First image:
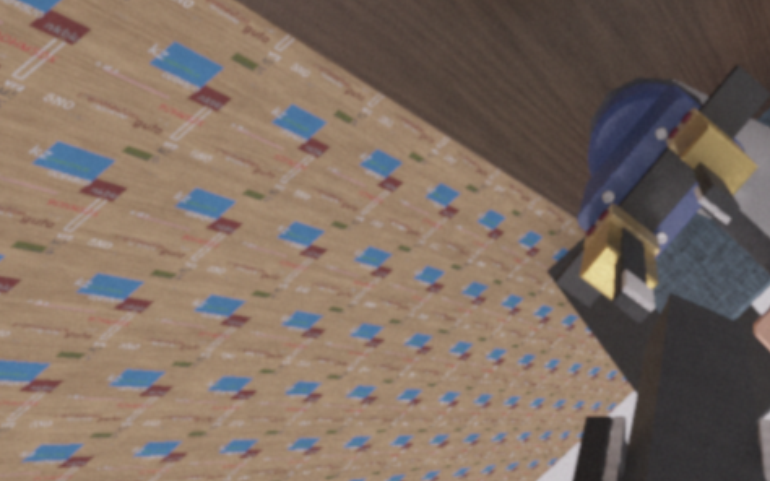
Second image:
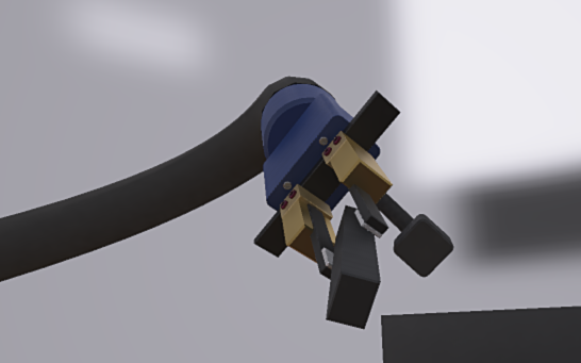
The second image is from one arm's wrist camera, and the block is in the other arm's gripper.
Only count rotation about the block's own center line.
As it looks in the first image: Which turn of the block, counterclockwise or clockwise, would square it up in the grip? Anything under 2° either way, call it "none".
counterclockwise
